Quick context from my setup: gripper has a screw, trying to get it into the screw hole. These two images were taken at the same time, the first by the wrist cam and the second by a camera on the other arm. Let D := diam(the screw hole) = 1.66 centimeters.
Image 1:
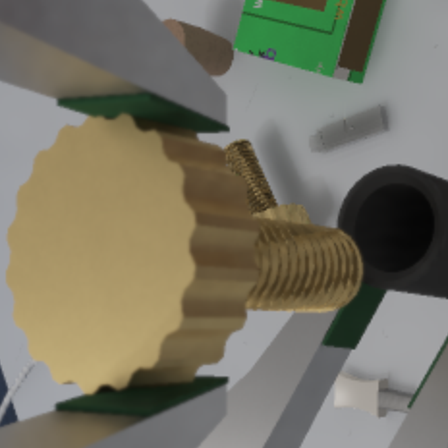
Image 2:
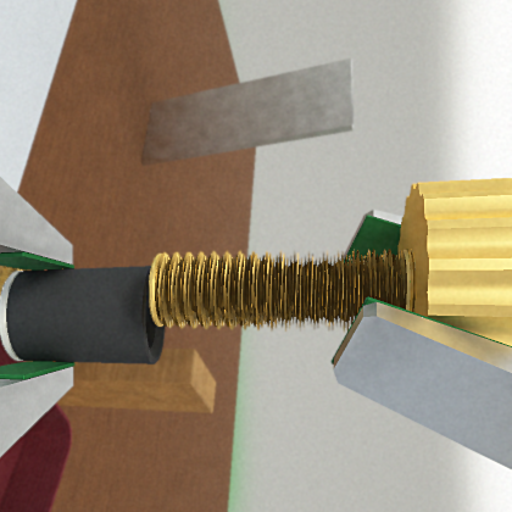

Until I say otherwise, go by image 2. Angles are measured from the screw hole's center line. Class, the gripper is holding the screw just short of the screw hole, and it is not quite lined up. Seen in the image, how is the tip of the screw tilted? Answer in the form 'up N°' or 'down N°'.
up 2°
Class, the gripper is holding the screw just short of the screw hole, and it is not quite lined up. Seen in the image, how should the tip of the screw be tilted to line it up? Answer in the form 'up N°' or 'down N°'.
down 2°
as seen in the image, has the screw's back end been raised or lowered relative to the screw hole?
it's been lowered.
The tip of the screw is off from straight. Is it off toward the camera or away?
away
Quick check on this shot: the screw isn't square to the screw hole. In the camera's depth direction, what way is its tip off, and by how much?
Away from the camera, 2°
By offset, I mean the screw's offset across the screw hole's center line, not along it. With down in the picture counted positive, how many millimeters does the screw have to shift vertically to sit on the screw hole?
6 mm
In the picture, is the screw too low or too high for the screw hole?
It's too high in the picture.
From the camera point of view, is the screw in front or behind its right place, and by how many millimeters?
In front, 12 mm
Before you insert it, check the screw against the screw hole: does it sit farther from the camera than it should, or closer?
Closer
